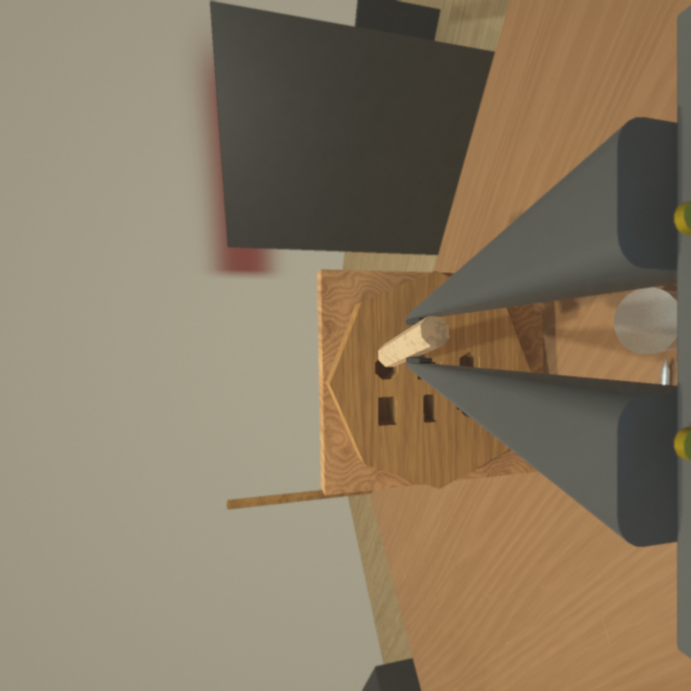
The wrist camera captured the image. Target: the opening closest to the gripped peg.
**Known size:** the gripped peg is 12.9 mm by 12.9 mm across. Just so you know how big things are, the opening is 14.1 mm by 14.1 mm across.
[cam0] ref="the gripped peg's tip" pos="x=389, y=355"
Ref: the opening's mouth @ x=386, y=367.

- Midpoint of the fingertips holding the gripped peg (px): x=412, y=341
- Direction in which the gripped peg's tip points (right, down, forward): [-0.22, 0.20, 0.95]
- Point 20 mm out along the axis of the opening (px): x=398, y=369
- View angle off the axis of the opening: 19°
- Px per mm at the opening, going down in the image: 1.7
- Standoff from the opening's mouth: 10.0 mm
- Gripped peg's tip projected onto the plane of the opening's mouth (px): x=383, y=354
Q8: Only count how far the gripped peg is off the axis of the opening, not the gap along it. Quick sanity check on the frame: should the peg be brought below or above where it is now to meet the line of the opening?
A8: Below
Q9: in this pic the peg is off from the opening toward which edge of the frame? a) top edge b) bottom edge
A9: a
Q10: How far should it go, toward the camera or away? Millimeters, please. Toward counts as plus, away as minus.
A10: -2.9 mm
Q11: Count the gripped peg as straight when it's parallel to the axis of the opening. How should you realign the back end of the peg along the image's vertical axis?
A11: Tilt it down
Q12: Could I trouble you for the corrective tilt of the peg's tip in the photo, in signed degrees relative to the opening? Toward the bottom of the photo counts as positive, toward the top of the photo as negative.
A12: -12°
